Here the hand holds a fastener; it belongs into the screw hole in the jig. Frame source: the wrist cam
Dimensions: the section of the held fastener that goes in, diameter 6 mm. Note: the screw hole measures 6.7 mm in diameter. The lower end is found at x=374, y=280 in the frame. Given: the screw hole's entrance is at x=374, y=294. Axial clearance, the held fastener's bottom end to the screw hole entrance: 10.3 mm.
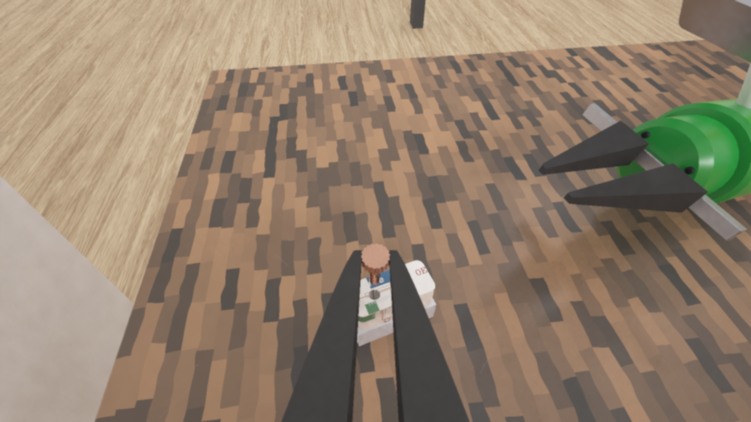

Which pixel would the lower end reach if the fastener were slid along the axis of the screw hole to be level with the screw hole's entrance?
x=374, y=289
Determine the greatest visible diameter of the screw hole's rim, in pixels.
12 px
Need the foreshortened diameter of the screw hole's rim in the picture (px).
11 px
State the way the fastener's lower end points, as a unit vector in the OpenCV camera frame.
[-0.02, 0.60, 0.80]
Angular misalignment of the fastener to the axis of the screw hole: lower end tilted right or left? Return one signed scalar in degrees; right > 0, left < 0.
-1
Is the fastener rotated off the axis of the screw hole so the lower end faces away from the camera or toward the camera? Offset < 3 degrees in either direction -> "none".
away
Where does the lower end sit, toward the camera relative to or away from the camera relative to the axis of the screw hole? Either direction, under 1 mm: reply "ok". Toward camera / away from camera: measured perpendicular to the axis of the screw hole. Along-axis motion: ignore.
away
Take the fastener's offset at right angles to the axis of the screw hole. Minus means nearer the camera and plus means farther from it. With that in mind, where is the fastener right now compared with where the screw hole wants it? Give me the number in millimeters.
+3 mm
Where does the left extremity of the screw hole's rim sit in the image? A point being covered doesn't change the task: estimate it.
x=368, y=294
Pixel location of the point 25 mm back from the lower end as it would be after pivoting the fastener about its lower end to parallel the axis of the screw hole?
x=374, y=254
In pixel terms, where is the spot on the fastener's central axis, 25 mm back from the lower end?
x=375, y=257
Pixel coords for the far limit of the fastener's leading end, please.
x=374, y=275
